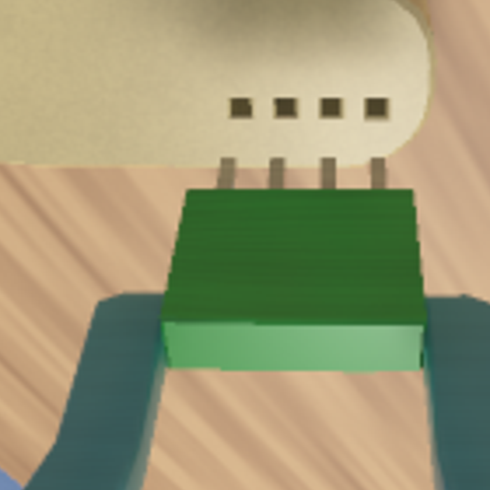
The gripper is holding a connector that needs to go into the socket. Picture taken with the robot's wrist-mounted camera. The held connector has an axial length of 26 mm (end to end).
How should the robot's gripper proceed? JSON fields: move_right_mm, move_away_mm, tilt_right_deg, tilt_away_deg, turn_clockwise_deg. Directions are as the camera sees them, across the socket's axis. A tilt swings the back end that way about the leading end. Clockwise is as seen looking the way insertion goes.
{"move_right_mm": 0.3, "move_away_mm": 0.0, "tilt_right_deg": 0, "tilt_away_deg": 0, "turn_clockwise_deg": 0}
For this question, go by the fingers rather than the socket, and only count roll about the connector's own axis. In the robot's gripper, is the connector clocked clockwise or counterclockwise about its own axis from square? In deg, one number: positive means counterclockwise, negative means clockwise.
0
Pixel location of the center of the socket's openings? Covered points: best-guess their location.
(308, 108)
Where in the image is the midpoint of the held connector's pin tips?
(303, 163)
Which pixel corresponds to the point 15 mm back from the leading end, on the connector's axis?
(298, 259)
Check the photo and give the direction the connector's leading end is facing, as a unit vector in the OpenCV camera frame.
[0.02, -0.53, 0.85]
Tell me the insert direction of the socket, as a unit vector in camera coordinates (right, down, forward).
[0.02, -0.53, 0.85]
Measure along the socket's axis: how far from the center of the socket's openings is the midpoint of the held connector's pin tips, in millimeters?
11 mm
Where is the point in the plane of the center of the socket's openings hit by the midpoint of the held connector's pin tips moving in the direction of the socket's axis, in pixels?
(305, 108)
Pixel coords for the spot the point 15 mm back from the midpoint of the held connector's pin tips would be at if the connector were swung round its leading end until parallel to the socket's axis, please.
(298, 259)
